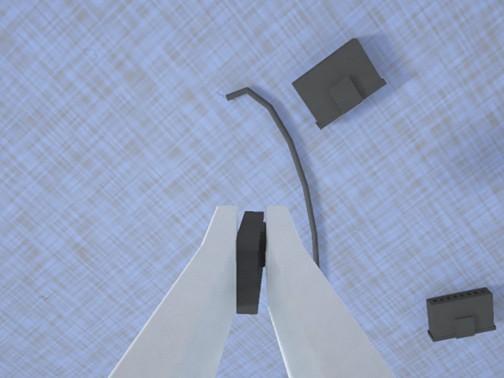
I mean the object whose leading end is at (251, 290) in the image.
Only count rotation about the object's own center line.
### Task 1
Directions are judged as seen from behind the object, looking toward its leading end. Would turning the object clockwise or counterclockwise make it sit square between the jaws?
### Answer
counterclockwise
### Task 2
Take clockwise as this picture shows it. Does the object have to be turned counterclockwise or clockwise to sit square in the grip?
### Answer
counterclockwise
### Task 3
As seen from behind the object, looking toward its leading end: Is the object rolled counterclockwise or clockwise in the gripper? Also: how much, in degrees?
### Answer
clockwise, 4°
